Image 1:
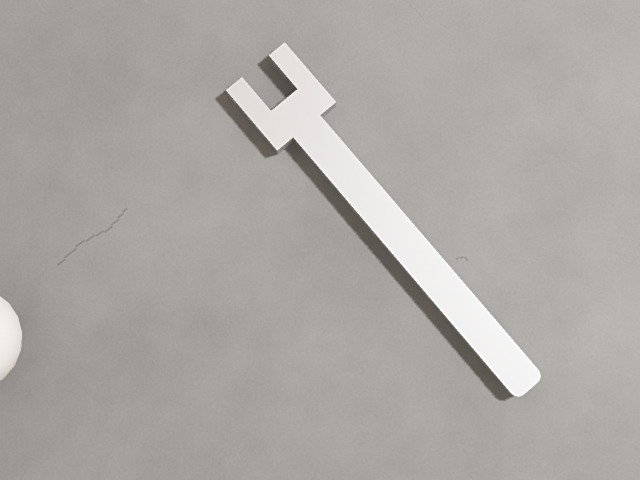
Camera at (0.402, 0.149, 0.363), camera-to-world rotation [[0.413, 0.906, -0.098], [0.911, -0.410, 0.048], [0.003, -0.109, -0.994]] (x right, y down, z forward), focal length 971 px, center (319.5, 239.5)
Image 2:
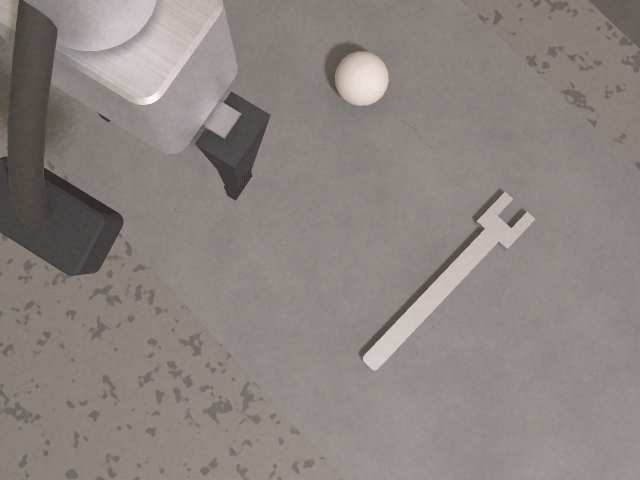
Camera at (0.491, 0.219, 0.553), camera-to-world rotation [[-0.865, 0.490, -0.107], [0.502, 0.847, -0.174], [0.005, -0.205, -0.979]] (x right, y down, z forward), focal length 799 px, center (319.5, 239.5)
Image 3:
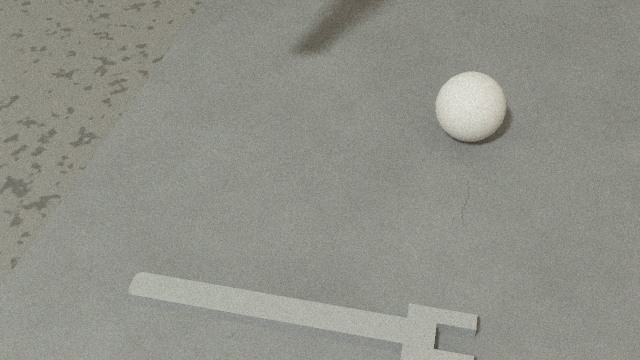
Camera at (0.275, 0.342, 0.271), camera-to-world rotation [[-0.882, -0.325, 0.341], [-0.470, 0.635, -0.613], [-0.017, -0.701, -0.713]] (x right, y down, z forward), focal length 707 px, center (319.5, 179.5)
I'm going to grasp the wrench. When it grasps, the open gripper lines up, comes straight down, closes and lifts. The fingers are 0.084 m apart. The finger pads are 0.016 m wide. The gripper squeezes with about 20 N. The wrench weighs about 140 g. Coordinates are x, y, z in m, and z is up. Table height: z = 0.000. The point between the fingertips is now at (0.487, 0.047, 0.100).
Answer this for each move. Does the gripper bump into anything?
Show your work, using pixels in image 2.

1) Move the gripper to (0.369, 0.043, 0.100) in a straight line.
Path of the gripper's tip: (176, 146) to (344, 49)
Height above the table: 0.100 m to 0.100 m
Nothing is in the way.
Answer: No.
